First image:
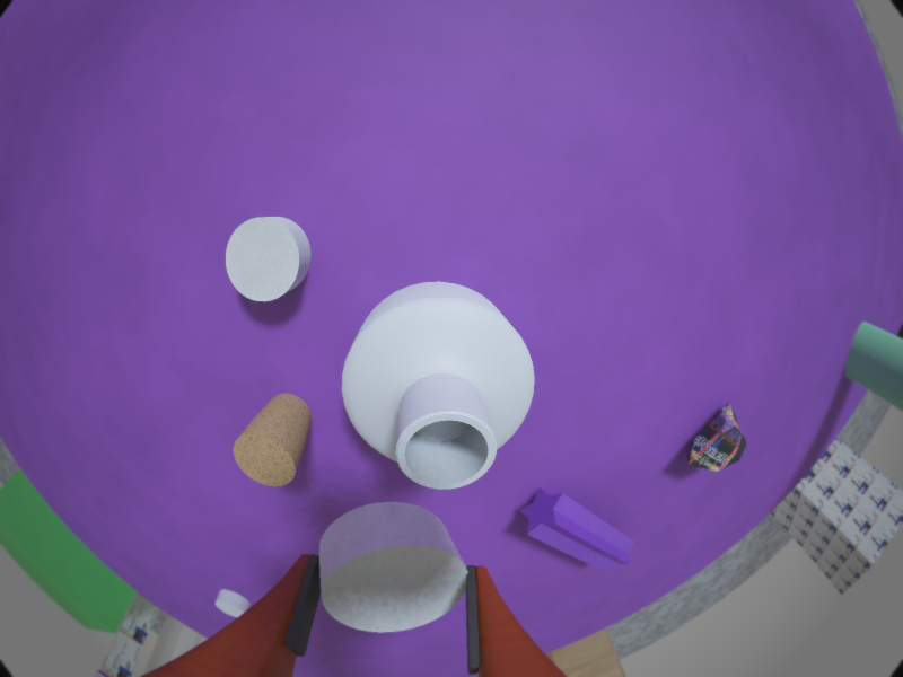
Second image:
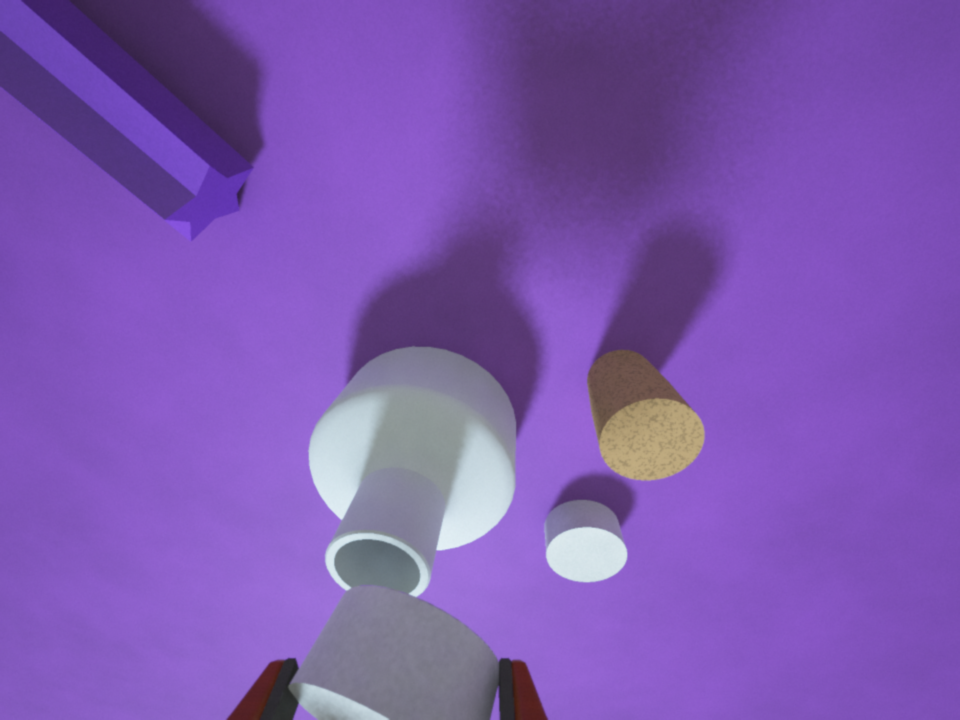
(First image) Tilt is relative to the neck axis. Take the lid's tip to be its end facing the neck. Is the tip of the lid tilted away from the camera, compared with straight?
Yes
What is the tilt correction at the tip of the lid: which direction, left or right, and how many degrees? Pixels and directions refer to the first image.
Right, 13.2°
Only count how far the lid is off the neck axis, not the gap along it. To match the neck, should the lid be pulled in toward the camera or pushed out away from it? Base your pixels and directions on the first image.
Pulled in
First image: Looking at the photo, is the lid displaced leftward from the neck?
Yes
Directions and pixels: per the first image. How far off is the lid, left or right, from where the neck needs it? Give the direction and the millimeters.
14.1 mm left
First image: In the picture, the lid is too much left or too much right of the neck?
Too much left
